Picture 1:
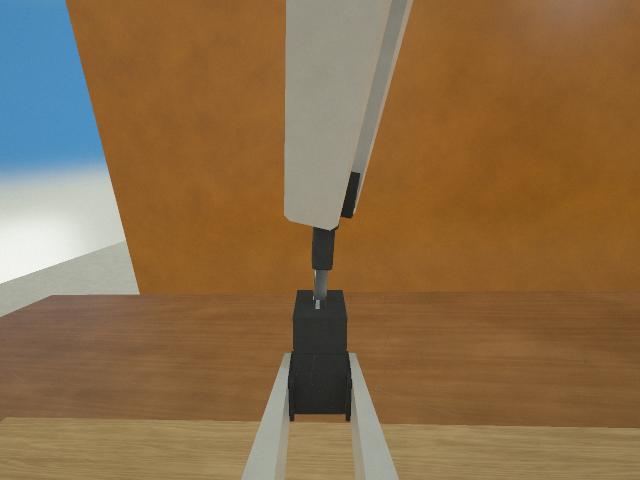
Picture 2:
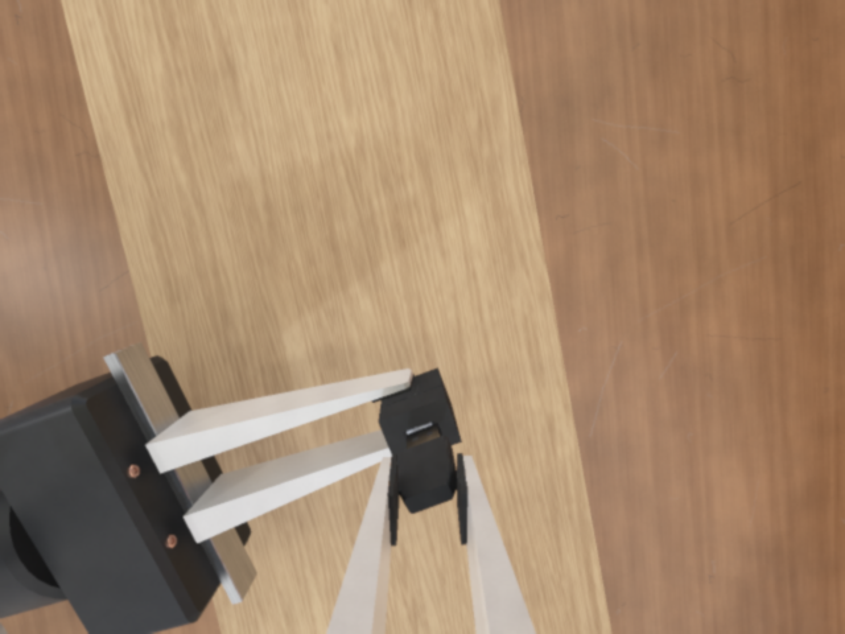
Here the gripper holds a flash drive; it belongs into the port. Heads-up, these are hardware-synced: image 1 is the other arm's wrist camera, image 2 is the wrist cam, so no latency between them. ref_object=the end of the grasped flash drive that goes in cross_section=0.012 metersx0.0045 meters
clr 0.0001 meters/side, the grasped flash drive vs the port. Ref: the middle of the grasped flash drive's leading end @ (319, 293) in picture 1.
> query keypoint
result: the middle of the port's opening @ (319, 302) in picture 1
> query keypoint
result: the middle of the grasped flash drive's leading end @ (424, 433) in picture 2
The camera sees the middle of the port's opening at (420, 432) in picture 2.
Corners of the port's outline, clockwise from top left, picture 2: (402, 432), (434, 420), (438, 432), (406, 443)
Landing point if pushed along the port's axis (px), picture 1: (319, 300)
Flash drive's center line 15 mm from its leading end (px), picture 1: (321, 254)
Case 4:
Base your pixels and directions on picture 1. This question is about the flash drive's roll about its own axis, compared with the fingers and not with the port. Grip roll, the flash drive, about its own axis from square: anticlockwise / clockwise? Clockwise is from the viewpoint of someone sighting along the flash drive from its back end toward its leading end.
Anticlockwise
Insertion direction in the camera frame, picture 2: [-0.04, -0.19, 0.98]
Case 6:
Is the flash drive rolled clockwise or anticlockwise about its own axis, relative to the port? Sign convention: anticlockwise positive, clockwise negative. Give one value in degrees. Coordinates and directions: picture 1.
2
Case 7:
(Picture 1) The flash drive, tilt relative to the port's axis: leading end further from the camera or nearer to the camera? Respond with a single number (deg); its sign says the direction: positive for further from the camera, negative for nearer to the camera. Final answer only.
2
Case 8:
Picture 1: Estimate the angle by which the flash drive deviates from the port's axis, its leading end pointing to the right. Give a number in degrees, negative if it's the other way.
-3
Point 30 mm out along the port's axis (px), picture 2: (423, 475)
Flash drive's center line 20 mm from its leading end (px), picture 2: (426, 465)
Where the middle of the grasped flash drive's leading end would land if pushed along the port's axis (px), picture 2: (423, 430)
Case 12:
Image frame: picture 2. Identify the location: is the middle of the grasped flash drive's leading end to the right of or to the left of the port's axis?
Right
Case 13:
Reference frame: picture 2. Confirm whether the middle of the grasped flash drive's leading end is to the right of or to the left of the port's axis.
Right
